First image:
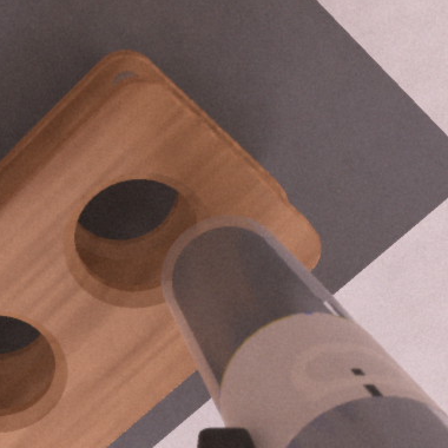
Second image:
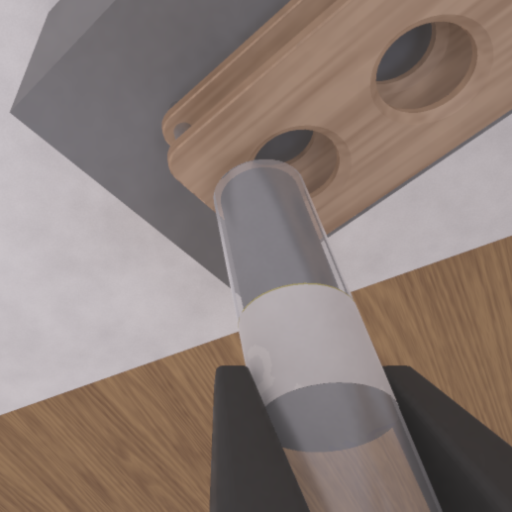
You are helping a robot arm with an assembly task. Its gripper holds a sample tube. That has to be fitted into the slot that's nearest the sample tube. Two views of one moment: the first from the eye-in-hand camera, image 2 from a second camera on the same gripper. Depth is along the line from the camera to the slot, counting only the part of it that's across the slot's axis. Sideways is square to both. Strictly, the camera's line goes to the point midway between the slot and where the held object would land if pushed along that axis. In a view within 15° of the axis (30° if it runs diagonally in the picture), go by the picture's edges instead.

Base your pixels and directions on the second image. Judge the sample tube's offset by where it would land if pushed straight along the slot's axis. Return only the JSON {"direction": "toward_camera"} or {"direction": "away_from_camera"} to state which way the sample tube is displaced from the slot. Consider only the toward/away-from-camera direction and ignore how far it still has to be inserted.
{"direction": "toward_camera"}
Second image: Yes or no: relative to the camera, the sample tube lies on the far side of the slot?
No
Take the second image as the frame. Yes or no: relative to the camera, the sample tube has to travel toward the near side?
No
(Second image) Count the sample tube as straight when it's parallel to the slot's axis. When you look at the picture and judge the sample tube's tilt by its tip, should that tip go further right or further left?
The tip should go further left.
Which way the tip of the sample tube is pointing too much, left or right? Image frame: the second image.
It points too much to the right.
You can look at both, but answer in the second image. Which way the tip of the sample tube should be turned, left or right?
It should be turned to the left.
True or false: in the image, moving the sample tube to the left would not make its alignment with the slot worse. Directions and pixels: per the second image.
False
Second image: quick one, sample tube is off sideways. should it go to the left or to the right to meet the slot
to the right
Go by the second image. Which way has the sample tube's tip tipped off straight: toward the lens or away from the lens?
Toward the lens, by 5.2°.
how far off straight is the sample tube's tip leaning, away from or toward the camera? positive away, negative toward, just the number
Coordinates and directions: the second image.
-5.2°
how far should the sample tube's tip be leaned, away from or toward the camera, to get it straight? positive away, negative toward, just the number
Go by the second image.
+5.2°
